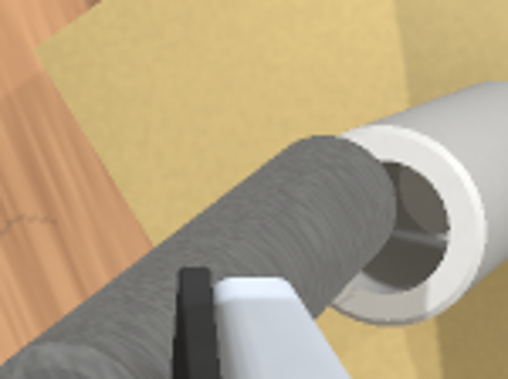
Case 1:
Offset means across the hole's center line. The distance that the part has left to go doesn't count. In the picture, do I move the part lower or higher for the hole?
Move it lower in the picture.
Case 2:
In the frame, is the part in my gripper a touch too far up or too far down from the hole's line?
up
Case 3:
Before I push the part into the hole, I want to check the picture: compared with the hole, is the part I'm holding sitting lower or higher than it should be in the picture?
higher
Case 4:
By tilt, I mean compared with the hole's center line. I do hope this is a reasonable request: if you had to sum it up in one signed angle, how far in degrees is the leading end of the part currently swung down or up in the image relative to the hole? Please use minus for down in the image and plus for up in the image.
+6°
